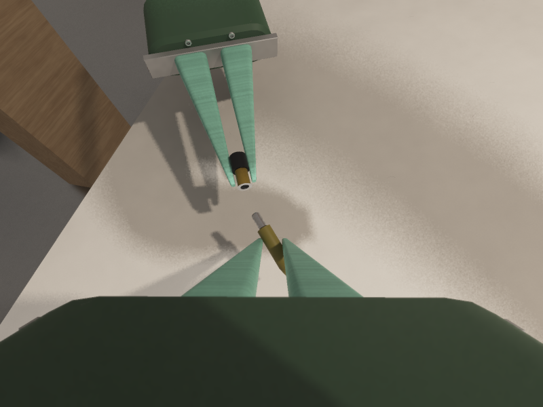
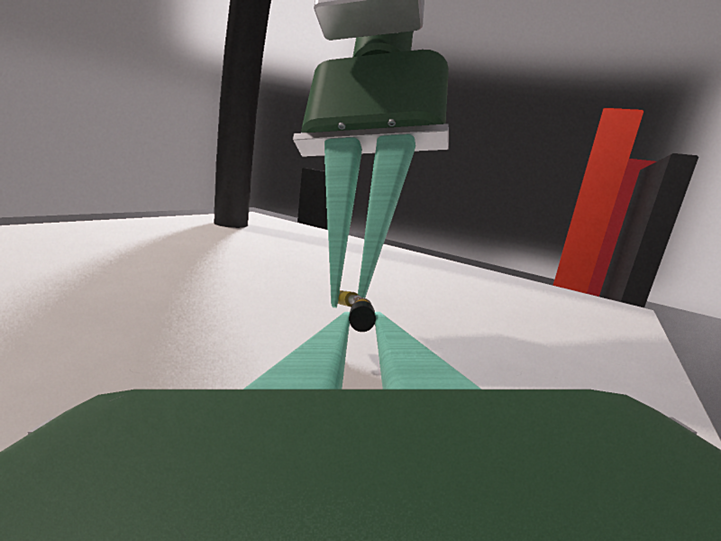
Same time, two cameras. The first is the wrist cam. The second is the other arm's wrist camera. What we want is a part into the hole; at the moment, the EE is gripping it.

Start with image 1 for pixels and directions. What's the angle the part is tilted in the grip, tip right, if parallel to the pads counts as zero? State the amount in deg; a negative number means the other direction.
-31
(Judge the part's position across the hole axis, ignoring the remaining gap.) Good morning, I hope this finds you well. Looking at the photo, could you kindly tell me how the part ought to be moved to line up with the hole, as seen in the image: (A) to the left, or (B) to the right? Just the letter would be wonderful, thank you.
A
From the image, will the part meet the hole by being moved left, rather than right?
Yes
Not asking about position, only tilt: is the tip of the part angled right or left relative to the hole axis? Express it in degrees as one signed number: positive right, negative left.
-17
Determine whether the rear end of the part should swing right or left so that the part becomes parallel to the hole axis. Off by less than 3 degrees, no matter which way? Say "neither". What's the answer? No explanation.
Left
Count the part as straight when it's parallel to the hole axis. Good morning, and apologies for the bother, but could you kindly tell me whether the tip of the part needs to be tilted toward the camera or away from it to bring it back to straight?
Away
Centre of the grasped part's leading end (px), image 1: (254, 213)
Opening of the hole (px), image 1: (244, 186)
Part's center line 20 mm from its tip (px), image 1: (271, 241)
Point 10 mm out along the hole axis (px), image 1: (248, 200)
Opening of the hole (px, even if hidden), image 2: (362, 307)
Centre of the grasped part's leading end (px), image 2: (358, 300)
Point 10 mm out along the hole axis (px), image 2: (362, 303)
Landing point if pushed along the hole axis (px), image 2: (357, 308)
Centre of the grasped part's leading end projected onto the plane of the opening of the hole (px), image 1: (248, 186)
